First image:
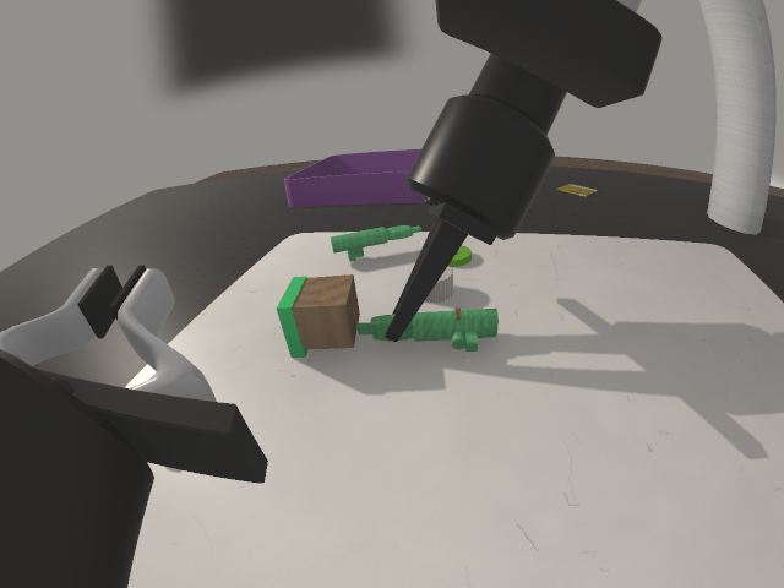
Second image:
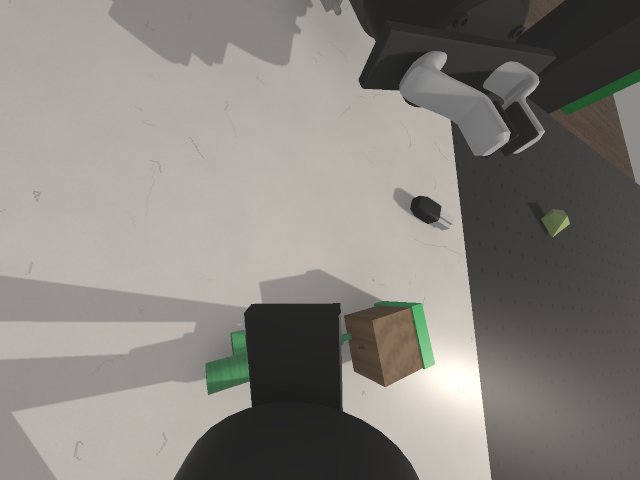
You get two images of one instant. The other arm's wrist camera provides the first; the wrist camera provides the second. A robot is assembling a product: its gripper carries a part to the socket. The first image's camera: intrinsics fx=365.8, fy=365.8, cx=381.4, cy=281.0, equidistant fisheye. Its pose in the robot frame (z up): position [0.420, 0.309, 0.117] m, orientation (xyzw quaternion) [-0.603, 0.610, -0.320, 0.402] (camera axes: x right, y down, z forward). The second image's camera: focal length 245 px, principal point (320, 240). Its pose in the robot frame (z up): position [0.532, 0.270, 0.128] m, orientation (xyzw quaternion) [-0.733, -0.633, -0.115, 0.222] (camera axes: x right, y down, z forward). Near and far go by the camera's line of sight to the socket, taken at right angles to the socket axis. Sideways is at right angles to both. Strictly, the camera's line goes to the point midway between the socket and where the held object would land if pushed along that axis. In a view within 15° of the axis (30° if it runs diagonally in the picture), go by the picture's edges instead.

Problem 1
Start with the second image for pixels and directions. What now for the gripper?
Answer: Turn the part 11° clockwise, as seen from its back end. Move the part 6.5 mm down in the image and 5.1 mm toward the camera. Then push it straight in.
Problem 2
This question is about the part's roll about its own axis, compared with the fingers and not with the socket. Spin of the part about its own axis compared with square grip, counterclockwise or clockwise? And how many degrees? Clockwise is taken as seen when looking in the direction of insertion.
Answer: Unclear from this view: probably between 22° counterclockwise and 62° counterclockwise. A closer look or another angle would help.
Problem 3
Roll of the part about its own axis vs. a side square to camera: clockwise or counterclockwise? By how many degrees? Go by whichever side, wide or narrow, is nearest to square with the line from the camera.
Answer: Unclear from this view: probably between 19° clockwise and 21° counterclockwise. A closer look or another angle would help.
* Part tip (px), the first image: (358, 329)
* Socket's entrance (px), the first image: (353, 313)
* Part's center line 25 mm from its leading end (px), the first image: (406, 327)
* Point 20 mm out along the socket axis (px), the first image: (392, 311)
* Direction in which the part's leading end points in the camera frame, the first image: [-0.99, 0.05, 0.13]
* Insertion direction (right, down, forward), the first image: [-0.99, 0.07, 0.09]
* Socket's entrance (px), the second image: (360, 346)
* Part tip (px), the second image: (348, 336)
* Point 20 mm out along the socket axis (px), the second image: (327, 358)
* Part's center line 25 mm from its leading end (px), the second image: (306, 348)
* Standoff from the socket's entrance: 1.7 mm
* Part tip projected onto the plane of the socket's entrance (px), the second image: (351, 335)
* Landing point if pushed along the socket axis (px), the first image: (354, 329)
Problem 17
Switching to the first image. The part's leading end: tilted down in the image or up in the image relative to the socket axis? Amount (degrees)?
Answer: 1° up
